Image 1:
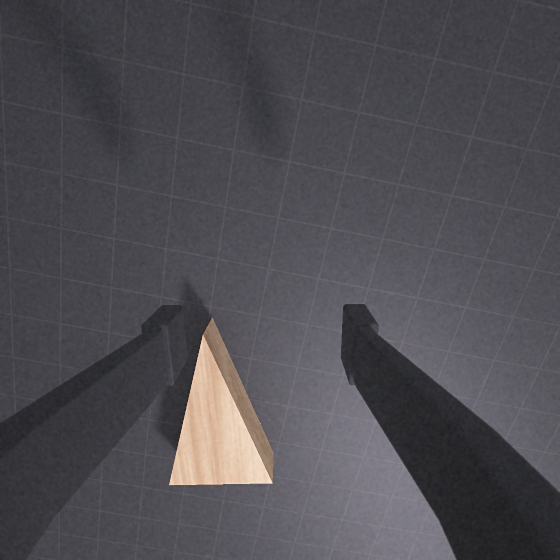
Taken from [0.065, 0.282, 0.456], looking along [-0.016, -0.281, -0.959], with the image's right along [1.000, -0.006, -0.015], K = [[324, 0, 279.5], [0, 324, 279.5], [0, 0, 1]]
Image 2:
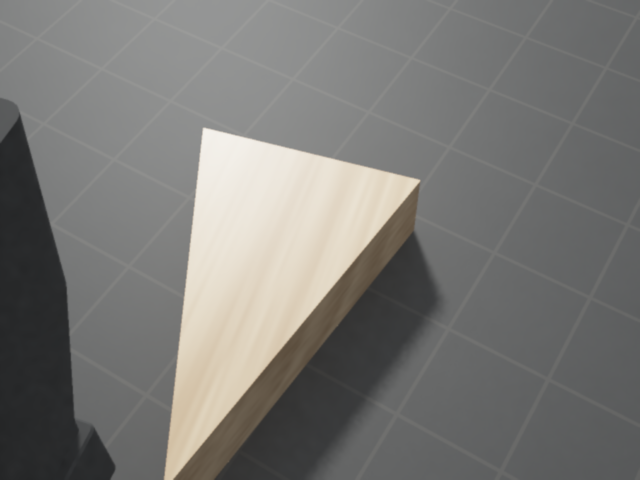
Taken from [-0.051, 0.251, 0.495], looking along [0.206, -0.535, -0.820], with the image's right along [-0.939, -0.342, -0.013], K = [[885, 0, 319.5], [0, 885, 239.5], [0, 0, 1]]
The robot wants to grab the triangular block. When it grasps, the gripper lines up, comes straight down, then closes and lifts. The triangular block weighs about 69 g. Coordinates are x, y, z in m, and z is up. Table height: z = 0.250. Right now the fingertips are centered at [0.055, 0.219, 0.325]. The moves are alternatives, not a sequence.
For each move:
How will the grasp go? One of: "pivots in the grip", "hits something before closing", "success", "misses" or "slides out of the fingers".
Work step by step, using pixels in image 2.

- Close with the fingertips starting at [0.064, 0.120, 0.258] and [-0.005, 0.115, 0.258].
Open fingertips: [134, 248] and [340, 295]
Their height above the table: 0.008 m
Way in: a finger hits the triangular block at [356, 229].
Answer: hits something before closing

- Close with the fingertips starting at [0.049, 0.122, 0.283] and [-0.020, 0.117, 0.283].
Open fingertips: [161, 220] and [388, 270]
Their height above the table: 0.033 m
Way in: clear.
Between the pads: nothing. They close 0.007 m short of it.
Answer: misses

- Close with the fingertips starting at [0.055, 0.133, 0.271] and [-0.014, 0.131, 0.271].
Open fingertips: [135, 265] and [351, 327]
Their height above the table: 0.021 m
Way in: clear.
The fingers overlap it by 0.006 m from their tips.
Width at the pads: 0.047 m
Once gripped, the pads press on it about 20° from head-on.
Weight: about 69 g
Center of mass: [270, 272], 0.014 m horizontally from the middle of where it's gripped
The pads can hold that.
Answer: success

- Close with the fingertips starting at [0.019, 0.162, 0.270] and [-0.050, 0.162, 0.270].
Open fingertips: [204, 387] and [444, 467]
Their height above the table: 0.020 m
Way in: a finger hits the triangular block at [189, 329].
Answer: hits something before closing

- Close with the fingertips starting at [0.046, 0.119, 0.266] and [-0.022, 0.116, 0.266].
Open fingertips: [182, 247] and [393, 304]
Their height above the table: 0.016 m
Way in: clear.
The fingers overlap it by 0.011 m from their tips.
Width at the pads: 0.056 m
Once gripped, the pads press on it about 20° from head-on.
Weight: about 69 g
Center of mass: [270, 272], 0.001 m horizontally from the middle of where it's gripped
The pads can hold that.
Answer: success

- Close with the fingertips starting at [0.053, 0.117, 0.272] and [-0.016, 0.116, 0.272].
Open fingertips: [161, 225] and [374, 284]
Their height above the table: 0.022 m
Way in: clear.
The fingers overlap it by 0.005 m from their tips.
Width at the pads: 0.056 m
Once gripped, the pads press on it about 20° from head-on.
Weight: about 69 g
Center of mass: [270, 272], 0.001 m horizontally from the middle of where it's gripped
The pads can hold that.
Answer: success

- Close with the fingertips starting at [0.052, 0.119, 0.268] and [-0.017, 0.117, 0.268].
Open fingertips: [164, 236] and [375, 295]
Their height above the table: 0.018 m
Way in: clear.
The fingers overlap it by 0.008 m from their tips.
Width at the pads: 0.055 m
Once gripped, the pads press on it about 20° from head-on.
Weight: about 69 g
Center of mass: [270, 272], 0.001 m horizontally from the middle of where it's gripped
The pads can hold that.
Answer: success

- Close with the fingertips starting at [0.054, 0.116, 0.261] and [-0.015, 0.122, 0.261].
Open fingertips: [167, 241] and [362, 319]
Their height above the table: 0.011 m
Way in: clear.
The fingers overlap it by 0.016 m from their tips.
Width at the pads: 0.055 m
Once gripped, the pads press on it about 20° from head-on.
Weight: about 69 g
Center of mass: [270, 272], 0.002 m horizontally from the middle of where it's gripped
The pads can hold that.
Answer: success
